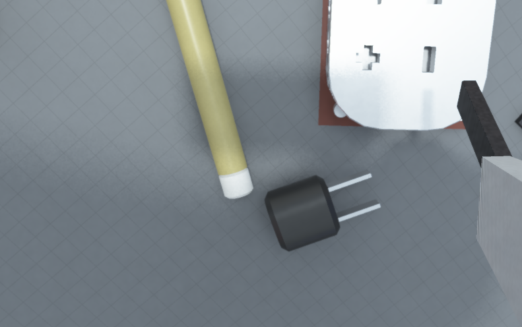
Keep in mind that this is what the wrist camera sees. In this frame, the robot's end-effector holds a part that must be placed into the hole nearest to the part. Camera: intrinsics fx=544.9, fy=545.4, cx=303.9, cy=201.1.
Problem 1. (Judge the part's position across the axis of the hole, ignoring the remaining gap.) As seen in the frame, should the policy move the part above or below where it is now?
Above
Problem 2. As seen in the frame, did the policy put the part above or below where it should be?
Below
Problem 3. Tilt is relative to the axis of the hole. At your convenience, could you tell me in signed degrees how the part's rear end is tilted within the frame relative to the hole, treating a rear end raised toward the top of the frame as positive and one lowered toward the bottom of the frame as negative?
-26°
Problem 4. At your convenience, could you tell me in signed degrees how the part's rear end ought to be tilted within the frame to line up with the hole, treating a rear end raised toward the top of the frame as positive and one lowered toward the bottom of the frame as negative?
+26°
